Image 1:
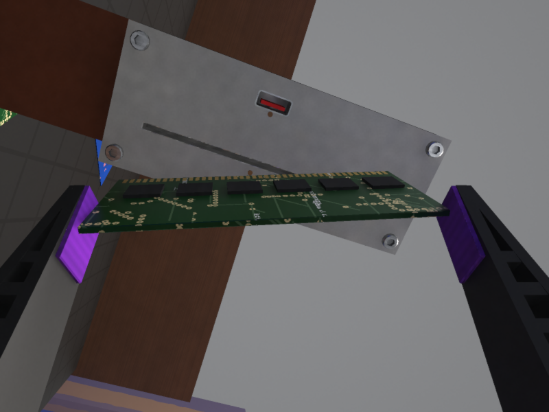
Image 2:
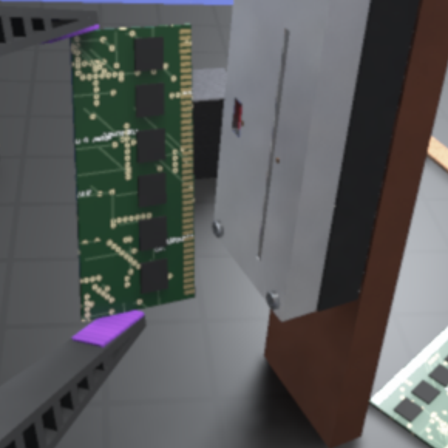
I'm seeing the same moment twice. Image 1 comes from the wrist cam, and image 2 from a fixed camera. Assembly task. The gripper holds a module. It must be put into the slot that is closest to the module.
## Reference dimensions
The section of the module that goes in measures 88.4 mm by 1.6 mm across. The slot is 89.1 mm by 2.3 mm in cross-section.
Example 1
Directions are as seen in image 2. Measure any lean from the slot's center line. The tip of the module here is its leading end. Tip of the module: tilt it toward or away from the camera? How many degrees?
Toward, 3°
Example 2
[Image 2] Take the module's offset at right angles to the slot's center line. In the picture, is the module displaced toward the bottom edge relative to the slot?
No
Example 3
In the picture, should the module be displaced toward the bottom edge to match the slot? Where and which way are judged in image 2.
Yes
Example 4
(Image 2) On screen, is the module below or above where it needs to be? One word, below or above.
above
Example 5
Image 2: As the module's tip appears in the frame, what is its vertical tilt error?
Tip tilted down
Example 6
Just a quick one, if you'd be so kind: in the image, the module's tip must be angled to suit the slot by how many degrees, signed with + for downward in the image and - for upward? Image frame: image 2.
-4°
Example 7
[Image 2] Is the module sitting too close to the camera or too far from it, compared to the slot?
Too far
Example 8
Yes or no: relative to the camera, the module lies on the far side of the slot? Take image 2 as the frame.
Yes
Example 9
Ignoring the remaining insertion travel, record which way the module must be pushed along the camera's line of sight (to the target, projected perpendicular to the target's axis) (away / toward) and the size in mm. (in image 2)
Toward, 1 mm
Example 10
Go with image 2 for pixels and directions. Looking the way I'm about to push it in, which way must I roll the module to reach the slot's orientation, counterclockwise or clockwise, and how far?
Clockwise, 19°.
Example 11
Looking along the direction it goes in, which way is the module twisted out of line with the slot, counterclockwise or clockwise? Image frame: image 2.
It's twisted 19° counterclockwise out of line.
